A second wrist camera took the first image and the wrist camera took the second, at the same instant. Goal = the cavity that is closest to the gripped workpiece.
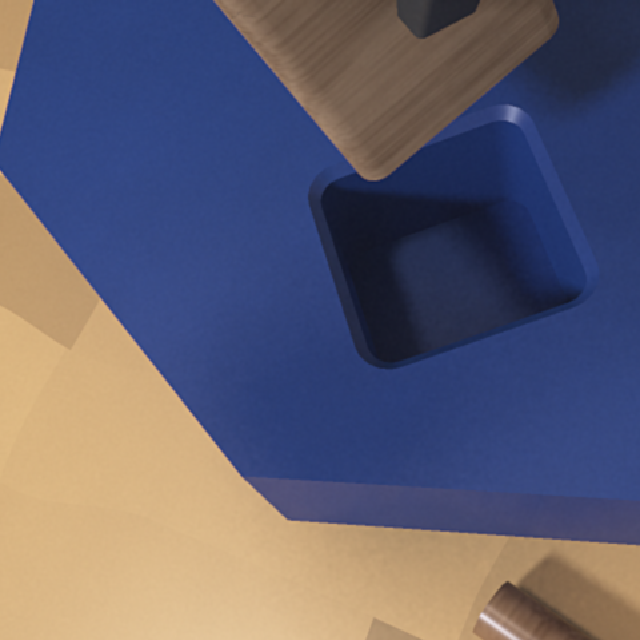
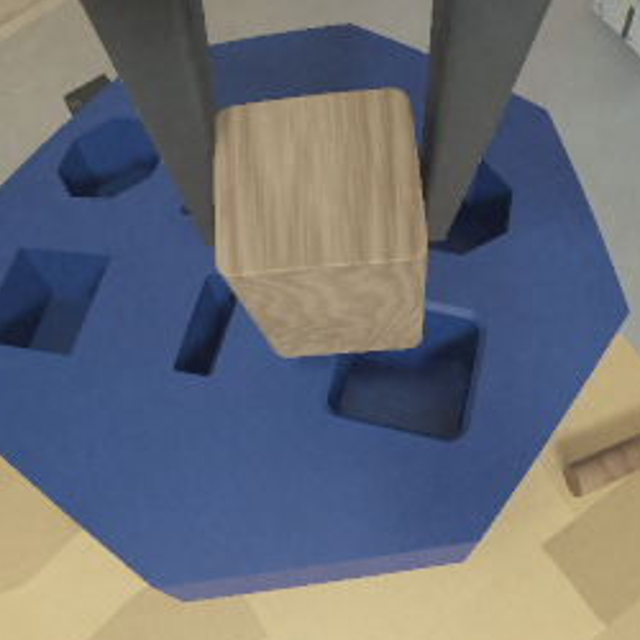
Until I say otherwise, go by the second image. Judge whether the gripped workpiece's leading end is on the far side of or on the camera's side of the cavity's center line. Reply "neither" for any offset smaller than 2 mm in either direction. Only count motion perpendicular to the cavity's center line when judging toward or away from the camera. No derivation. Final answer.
far side

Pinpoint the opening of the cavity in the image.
(405, 360)

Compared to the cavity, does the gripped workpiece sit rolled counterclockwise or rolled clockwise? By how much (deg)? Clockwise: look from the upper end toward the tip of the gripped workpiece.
16° counterclockwise

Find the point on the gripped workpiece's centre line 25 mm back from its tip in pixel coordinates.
(332, 239)

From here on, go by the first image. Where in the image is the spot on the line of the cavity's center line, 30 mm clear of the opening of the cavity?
(423, 129)

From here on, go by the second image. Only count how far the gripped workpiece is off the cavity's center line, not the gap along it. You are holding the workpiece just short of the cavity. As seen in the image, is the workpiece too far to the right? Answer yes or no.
No

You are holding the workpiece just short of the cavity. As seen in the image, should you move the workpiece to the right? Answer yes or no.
Yes

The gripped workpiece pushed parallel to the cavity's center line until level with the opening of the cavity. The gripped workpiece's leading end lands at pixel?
(347, 341)

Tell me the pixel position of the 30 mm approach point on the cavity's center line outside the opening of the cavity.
(411, 303)

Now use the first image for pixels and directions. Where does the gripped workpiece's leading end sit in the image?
(401, 37)

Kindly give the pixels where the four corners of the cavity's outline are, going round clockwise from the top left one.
(312, 181), (514, 106), (595, 288), (373, 365)

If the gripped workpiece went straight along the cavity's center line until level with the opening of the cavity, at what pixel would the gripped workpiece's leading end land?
(426, 148)

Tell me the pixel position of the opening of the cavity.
(446, 232)

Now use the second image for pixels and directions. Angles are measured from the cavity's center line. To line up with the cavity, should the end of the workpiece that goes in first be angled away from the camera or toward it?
toward

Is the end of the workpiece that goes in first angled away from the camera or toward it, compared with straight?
away

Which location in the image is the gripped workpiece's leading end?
(343, 283)

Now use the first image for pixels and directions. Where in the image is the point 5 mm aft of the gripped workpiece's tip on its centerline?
(389, 17)

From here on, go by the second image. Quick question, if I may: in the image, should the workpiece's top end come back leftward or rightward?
It should come back 3° rightward.

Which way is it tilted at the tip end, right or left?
right
